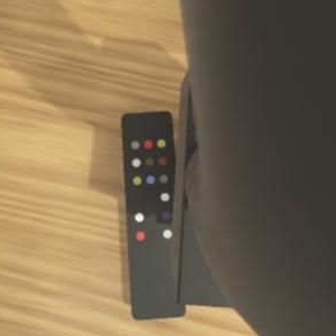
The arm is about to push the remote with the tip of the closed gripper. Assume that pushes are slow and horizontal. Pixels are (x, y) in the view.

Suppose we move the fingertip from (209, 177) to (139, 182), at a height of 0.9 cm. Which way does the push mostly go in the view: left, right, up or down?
left

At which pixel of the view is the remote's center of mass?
(152, 209)

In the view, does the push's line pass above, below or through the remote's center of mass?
Above it

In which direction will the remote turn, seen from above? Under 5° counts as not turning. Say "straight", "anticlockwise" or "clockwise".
anticlockwise
